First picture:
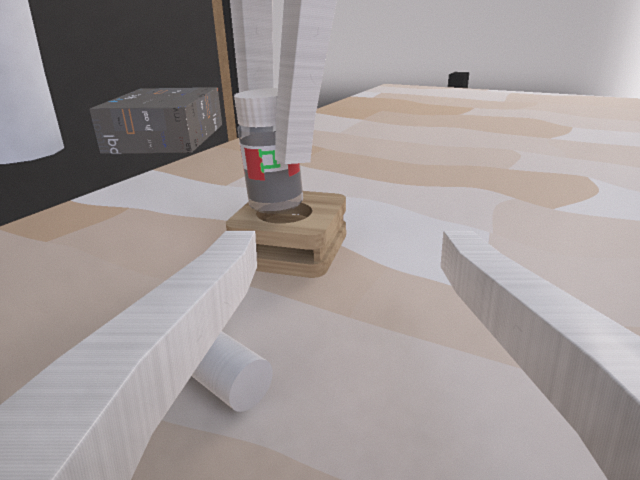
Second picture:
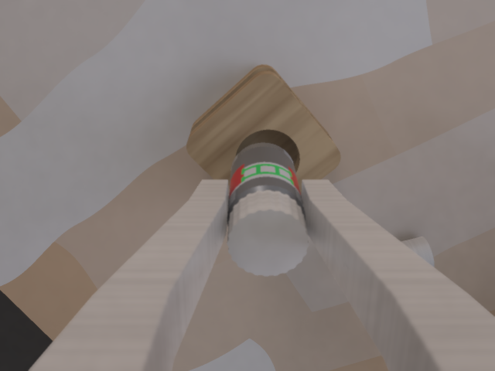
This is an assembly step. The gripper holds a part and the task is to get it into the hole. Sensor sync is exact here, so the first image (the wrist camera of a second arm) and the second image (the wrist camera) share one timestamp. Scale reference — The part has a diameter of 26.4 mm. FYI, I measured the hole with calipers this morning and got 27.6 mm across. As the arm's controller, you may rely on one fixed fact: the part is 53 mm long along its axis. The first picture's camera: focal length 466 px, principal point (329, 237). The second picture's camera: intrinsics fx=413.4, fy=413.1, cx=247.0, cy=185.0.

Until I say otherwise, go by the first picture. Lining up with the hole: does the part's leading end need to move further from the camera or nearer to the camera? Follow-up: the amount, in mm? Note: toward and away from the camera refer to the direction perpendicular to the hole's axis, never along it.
1 mm nearer

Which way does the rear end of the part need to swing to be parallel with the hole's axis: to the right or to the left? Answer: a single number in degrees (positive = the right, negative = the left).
2.4

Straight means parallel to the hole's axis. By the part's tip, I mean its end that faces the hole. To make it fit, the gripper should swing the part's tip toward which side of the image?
Left

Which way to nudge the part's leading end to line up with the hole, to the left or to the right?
Right

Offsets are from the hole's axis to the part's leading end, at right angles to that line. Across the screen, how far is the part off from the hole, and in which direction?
3 mm to the left

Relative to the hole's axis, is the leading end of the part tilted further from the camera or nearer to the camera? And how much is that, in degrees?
0.3° nearer

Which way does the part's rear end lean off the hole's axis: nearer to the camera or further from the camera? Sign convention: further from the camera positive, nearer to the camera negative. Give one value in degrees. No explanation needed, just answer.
0.3
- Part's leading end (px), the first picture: (276, 204)
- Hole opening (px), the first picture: (284, 211)
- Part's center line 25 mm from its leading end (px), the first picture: (270, 154)
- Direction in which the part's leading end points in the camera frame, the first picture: [0.06, 0.89, 0.44]
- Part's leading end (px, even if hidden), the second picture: (262, 170)
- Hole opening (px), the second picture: (267, 160)
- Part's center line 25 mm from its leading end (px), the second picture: (264, 199)
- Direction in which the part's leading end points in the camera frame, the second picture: [0.00, -0.47, 0.88]
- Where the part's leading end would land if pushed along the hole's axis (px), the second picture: (262, 166)
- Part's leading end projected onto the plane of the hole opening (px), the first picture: (277, 211)

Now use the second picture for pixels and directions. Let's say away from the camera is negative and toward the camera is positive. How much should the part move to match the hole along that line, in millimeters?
+2 mm

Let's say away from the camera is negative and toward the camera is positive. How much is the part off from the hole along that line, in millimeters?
-2 mm
